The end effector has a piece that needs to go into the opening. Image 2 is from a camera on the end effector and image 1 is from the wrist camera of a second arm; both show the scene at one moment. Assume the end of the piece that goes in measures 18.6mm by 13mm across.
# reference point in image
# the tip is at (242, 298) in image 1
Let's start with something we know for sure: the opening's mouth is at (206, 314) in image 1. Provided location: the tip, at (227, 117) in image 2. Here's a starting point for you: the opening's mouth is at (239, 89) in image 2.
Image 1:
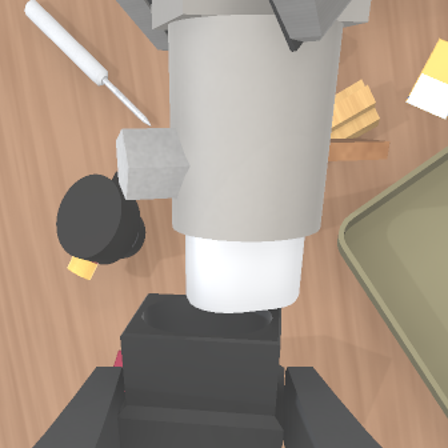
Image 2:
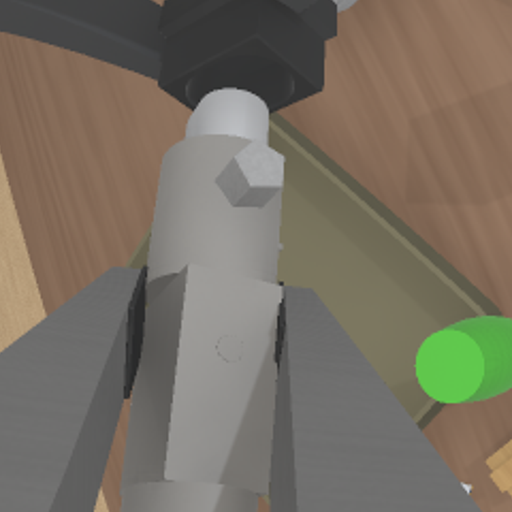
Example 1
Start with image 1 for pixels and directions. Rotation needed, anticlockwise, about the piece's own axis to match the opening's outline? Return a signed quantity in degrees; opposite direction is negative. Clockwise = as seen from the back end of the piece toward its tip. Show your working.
Across its tip, its midline runs from (191, 303) to (291, 293)
Matched to the opening, that would run from (189, 295) to (296, 300)
So it's rolled about 25° anticlockwise
Answer: -25

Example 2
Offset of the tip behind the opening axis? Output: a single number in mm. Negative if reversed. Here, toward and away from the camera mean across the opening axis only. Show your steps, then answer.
Image 1: tip at (242, 298), opening at (206, 314)
Image 2: tip at (227, 117), opening at (239, 89)
Let g be the gap along the axis, d the offset away from image 1's camera, and s the offset to the right in image 1
s ≈ 5.7 mm
In image 1 it looks 2.7 mm out along the axis: 0.93 g + 0.37 d - 0.01 s = 2.7
In image 2 it looks -1.5 mm across the axis (right is positive): 0.78 d - 0.63 s = -1.5
Solving: g = 1.9 mm, d = 2.7 mm
Answer: +2.7

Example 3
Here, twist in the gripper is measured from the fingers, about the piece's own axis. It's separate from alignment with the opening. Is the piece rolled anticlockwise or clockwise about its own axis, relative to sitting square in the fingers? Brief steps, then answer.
Across its tip, its midline runs from (191, 303) to (291, 293)
Square in the fingers, that would run from (199, 309) to (281, 288)
So it's rolled about 20° clockwise
Answer: Clockwise
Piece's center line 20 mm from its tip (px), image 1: (248, 164)
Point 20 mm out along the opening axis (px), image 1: (207, 182)
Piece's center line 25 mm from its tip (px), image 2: (215, 237)
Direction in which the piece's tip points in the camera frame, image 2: [0.09, -0.90, 0.43]
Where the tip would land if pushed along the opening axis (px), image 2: (228, 108)
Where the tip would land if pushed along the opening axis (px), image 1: (242, 309)
